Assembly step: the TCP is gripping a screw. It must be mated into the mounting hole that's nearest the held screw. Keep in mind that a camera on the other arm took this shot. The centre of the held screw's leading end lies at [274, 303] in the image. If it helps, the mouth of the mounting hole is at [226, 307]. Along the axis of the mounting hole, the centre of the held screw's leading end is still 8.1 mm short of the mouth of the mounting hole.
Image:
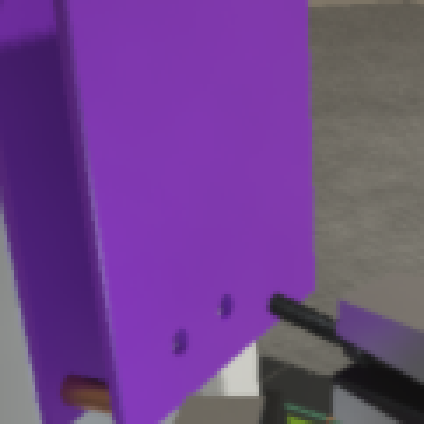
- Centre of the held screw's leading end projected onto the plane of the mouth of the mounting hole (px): [231, 295]
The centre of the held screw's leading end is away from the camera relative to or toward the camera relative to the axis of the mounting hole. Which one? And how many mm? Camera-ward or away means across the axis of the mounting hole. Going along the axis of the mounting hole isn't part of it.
1.3 mm away
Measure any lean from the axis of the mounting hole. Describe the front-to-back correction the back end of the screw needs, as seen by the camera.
Leaning away from the camera
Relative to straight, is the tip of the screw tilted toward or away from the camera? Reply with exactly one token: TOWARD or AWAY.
AWAY
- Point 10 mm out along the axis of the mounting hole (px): [280, 317]
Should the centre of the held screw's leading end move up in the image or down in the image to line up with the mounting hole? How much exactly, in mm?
2.2 mm down
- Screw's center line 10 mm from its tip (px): [318, 324]
